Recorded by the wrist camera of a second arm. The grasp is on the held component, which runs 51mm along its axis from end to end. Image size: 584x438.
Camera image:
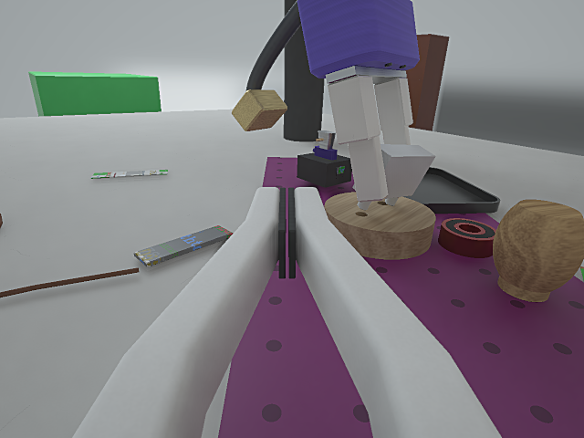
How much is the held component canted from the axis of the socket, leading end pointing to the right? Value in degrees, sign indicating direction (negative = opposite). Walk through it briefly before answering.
Leading end at (376, 205)
50 mm back along its center line: (405, 151)
If it were straight, that would be at (384, 144)
The difference has a component of 21.7 px to the right
At about 1.36 px/mm, that's 21.7 / 1.36 = 16.0 mm
Its top leans asin(16.0 / 50) = 19° that way, so its leading end points to the left
=> -19
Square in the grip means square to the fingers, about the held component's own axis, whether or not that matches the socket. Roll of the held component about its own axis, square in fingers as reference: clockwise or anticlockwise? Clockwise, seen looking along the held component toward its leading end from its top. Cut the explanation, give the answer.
clockwise
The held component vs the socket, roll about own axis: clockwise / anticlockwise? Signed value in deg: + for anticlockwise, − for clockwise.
-12
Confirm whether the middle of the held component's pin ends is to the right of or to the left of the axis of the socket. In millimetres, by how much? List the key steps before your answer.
Leading end at (376, 205), socket at (372, 208)
Gap along the axis ≈ 3.4 mm
Pushed straight in, it lands at (375, 209)
Its miss has a component of 3.0 px to the right
Scale that way ≈ 1.24 px/mm
Offset = 3.0 / 1.24 = 2.4 mm
=> right, 2.4 mm
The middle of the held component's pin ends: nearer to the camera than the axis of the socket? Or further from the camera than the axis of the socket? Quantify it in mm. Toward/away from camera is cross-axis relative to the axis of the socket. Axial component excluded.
Unclear from this view: probably between 9.0 mm nearer and 1.0 mm further. I'd look again from closer, or from another side.
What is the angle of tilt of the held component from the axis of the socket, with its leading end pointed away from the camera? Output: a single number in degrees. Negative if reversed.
+7
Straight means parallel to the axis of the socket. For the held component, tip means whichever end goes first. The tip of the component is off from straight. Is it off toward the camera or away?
away
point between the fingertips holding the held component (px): (389, 187)
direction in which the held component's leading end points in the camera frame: [-0.31, 0.79, 0.53]
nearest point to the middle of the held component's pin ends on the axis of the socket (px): (373, 204)
